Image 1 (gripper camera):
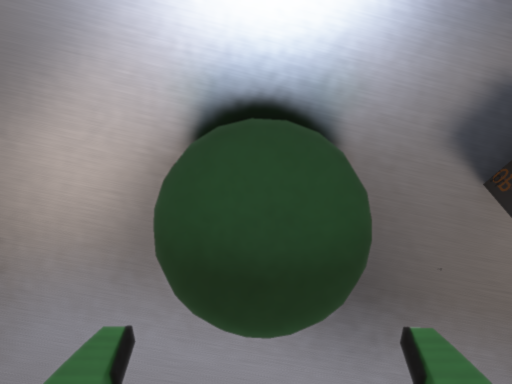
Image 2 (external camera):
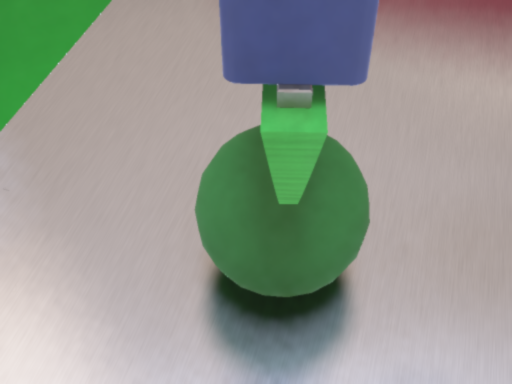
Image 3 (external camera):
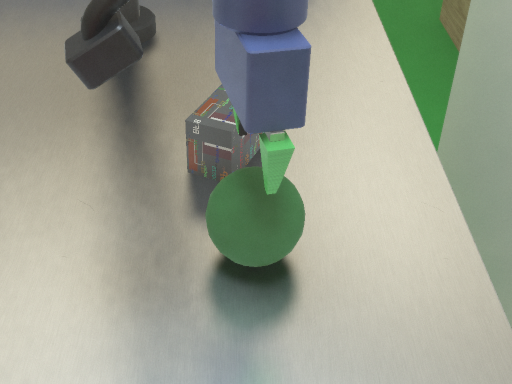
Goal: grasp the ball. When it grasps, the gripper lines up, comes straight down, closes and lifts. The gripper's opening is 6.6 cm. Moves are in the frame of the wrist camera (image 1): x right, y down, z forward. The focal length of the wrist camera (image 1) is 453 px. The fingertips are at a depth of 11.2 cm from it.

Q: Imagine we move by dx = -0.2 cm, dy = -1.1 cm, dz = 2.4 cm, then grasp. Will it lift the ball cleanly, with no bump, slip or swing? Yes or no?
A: No

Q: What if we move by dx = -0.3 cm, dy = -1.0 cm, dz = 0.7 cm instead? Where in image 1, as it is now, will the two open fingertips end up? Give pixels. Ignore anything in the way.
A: (130, 285) and (381, 285)

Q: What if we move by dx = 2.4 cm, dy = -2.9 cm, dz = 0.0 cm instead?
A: (231, 216) and (499, 216)

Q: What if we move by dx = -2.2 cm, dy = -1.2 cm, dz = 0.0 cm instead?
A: (46, 285) and (311, 285)
